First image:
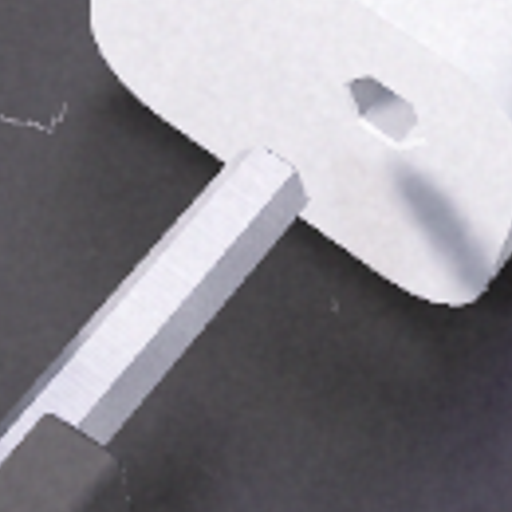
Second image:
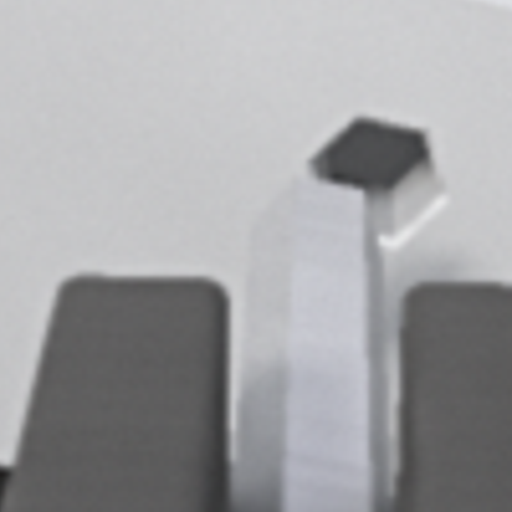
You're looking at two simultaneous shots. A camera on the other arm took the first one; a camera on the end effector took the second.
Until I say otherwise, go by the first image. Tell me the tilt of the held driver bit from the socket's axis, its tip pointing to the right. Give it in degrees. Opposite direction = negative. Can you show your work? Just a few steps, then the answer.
Tip at x=276, y=173
30 mm back along its center line: x=82, y=399
If it were straight, that would be at x=82, y=399
The difference has a component of 0.0 px to the left
At about 11.4 px/mm, that's 0.0 / 11.4 = 0.0 mm
Its tail end leans asin(0.0 / 30) = 0° that way
Final answer: 0

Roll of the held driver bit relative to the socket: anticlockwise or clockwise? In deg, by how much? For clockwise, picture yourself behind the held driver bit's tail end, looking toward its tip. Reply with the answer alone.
2 degrees anticlockwise

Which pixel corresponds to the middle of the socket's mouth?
x=383, y=113

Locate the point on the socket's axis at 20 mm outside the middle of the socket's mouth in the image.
x=266, y=253

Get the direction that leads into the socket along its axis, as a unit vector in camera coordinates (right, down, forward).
[0.63, -0.57, 0.53]

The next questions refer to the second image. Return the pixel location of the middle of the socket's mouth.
x=377, y=182

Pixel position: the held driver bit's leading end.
x=317, y=233

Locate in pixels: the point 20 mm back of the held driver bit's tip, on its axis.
x=314, y=364

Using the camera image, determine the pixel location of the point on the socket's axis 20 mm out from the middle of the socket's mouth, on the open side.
x=382, y=297

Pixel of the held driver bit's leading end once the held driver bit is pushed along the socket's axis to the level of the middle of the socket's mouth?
x=318, y=165

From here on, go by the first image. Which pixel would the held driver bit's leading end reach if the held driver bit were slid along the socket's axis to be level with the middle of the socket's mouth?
x=348, y=88

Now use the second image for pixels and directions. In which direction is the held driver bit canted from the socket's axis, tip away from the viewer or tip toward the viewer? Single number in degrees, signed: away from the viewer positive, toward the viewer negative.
0

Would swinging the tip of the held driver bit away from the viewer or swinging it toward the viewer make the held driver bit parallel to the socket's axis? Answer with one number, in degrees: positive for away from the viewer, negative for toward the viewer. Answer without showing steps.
0
